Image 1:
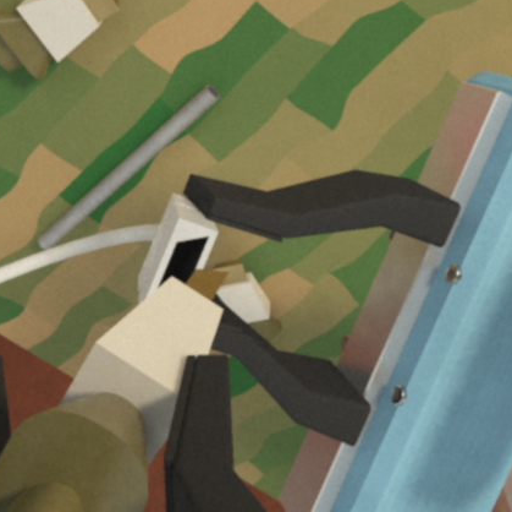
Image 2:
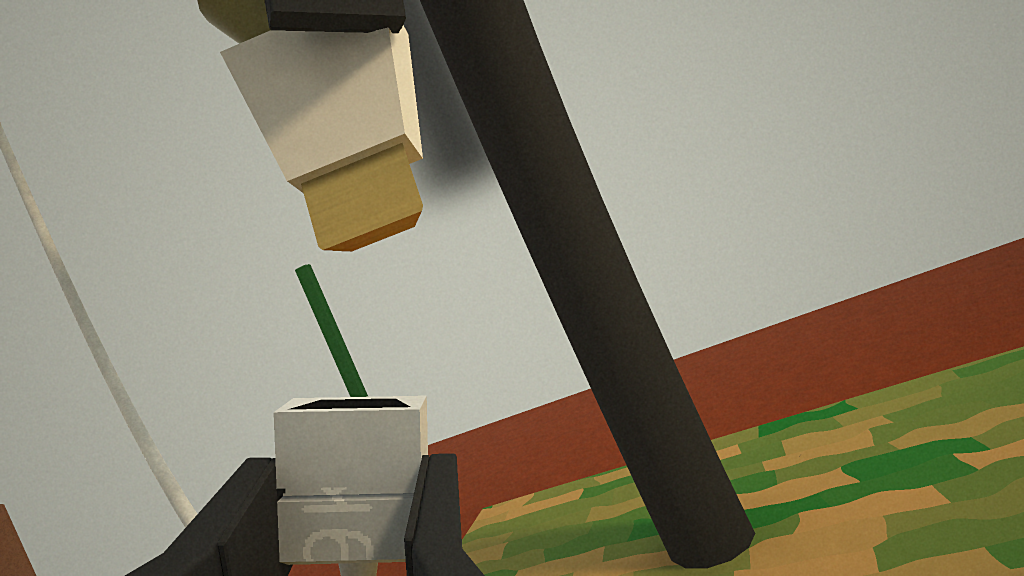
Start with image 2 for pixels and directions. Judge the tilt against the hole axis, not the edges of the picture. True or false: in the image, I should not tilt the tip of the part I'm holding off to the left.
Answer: False

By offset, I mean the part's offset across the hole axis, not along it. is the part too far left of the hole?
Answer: no

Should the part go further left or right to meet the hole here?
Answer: left

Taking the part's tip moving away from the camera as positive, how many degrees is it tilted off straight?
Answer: -23°
